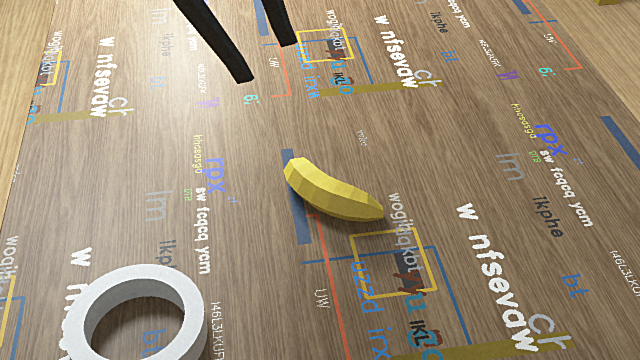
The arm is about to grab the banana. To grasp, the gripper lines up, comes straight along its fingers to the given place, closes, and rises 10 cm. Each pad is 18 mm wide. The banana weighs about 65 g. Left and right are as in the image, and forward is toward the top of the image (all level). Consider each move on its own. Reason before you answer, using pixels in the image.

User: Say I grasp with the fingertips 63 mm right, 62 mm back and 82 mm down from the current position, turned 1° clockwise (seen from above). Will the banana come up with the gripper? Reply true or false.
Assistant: Open fingertips: (319, 198) and (355, 159)
Their height above the table: 39 mm
Way in: clear.
Between the pads: nothing. They close 6 mm short of it.
Answer: false

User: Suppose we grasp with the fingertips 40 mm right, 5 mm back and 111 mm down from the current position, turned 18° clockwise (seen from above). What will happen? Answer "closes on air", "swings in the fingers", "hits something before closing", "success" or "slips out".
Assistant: Open fingertips: (289, 173) and (337, 145)
Their height above the table: 11 mm
Way in: a finger hits the banana at (290, 164).
Answer: hits something before closing

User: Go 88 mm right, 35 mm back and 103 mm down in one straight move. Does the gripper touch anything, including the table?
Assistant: Path of the gripper's tip: (268, 62) to (363, 174)
Height above the table: 121 mm to 19 mm
After 119 mm, a finger hits the banana at (323, 181).
Answer: Yes
